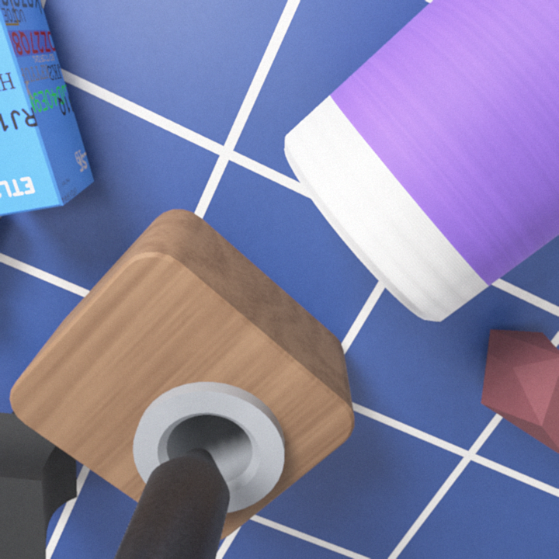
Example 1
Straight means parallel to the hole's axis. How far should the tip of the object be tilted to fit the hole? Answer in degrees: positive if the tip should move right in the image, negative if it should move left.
-5°
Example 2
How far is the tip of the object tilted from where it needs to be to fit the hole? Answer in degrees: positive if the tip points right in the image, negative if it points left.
+5°
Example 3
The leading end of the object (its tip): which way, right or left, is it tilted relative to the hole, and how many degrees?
Right, 5°
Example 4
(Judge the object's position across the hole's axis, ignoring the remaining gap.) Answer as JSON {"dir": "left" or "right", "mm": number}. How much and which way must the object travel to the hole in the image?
{"dir": "right", "mm": 2.0}
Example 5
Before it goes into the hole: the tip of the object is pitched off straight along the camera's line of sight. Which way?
Toward the lens
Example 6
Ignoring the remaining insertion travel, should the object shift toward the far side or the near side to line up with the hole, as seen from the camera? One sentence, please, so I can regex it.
It should shift toward the far side.
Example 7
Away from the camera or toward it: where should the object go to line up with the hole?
Away from it
